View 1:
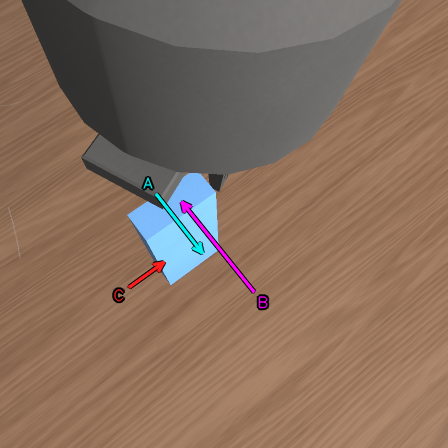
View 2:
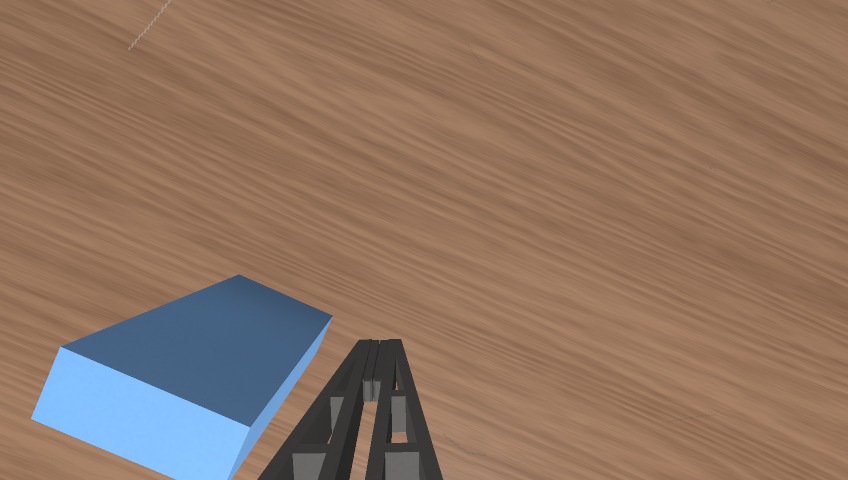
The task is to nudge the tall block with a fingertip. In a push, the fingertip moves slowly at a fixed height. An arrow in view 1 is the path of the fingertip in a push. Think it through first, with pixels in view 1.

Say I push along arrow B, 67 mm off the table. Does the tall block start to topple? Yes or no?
Center of mass: (181, 235)
Path: (253, 291) to (182, 202)
The push is 67 mm up, and the edge of the base is 8 mm past the center of mass.
Tipping takes table friction over about 0.1, and most tables have more.
Answer: Yes
